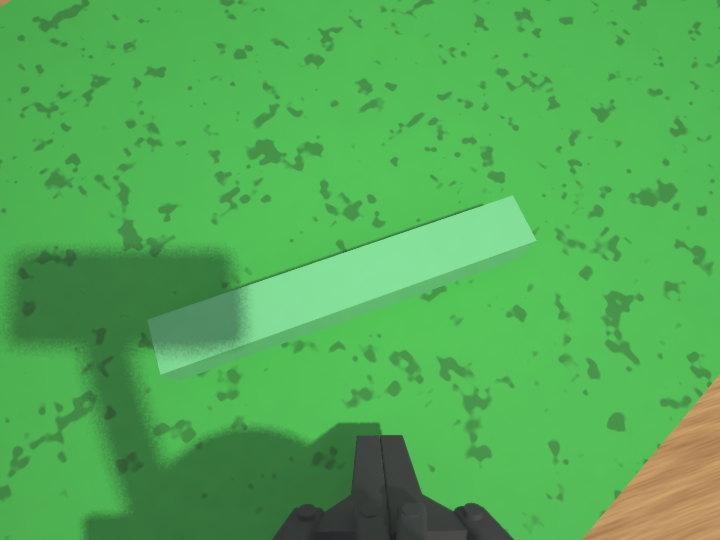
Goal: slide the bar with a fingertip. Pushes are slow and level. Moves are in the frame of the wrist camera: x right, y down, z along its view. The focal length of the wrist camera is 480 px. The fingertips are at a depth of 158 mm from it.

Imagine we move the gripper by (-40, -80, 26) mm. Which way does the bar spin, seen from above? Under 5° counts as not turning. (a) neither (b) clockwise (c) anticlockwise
b

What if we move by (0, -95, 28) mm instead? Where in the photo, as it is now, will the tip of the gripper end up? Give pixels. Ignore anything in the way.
(376, 190)

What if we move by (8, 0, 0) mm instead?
(404, 464)

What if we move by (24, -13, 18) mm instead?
(442, 408)

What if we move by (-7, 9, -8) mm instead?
(357, 505)

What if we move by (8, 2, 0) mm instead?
(403, 472)
